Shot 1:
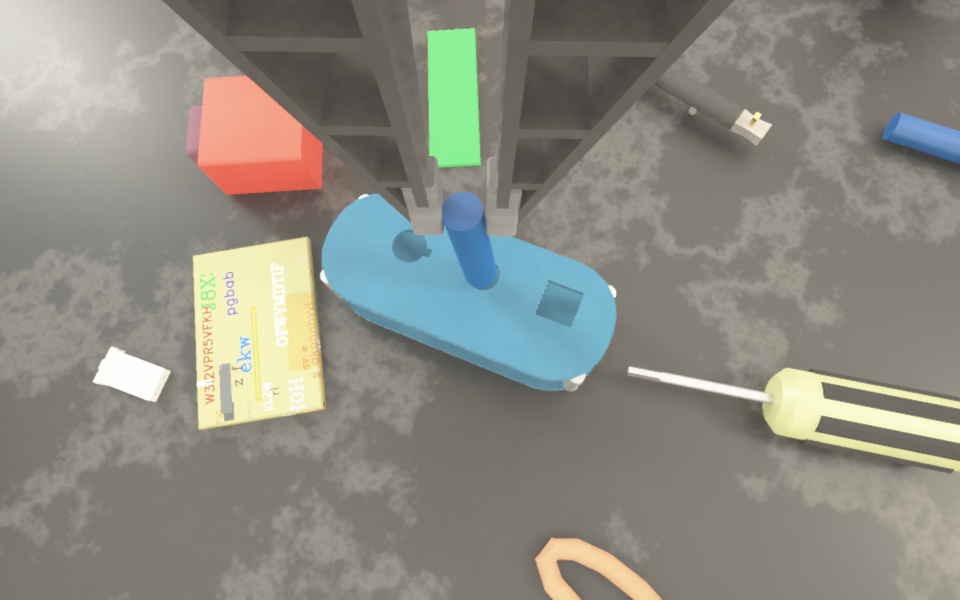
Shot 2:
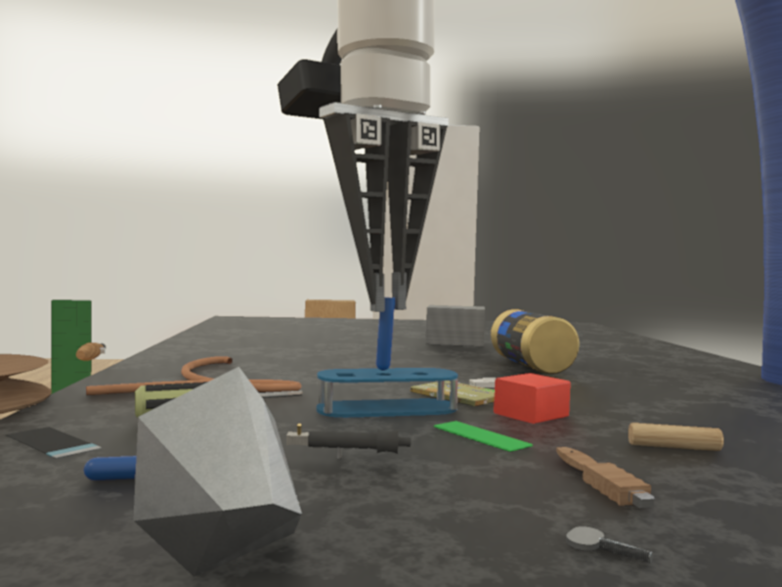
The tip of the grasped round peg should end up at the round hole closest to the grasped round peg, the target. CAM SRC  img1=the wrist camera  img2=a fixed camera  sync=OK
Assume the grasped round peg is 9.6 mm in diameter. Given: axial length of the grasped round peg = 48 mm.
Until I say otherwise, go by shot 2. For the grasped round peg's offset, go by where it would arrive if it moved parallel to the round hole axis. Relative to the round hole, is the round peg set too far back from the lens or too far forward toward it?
Too far back from the lens, 1 mm.
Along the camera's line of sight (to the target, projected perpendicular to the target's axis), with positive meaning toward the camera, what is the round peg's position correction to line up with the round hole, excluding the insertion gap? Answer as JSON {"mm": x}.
{"mm": 1}
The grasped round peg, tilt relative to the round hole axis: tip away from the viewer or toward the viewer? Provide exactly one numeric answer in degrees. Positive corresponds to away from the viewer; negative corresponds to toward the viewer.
-2
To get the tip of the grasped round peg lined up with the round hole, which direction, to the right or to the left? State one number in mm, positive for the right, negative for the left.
1
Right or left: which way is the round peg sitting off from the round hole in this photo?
left
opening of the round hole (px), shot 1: (483, 274)
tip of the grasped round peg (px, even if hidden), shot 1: (481, 276)
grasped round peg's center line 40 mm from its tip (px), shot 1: (466, 224)
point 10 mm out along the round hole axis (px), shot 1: (481, 263)
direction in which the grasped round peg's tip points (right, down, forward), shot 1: [0.10, 0.27, 0.96]
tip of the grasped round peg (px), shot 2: (382, 370)
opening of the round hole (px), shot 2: (383, 374)
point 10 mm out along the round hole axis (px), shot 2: (384, 359)
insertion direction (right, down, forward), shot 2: [-0.03, 1.00, 0.05]
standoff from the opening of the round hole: 2 mm
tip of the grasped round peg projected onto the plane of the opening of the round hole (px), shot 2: (382, 373)
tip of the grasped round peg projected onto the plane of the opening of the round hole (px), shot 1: (482, 278)
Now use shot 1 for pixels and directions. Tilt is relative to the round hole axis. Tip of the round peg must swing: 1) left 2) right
1
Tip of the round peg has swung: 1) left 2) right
2
